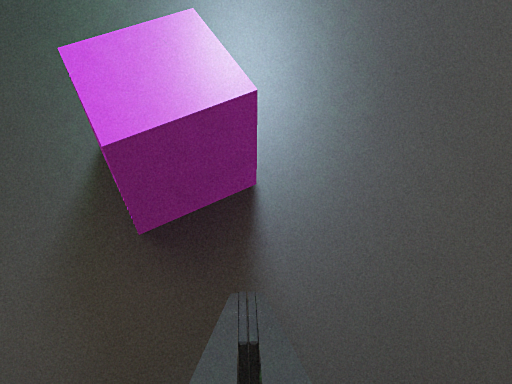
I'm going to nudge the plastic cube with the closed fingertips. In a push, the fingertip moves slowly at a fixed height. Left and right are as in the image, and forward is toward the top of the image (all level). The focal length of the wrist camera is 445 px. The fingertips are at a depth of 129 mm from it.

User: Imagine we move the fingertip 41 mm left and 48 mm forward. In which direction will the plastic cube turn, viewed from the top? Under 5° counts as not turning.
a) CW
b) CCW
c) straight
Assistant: a
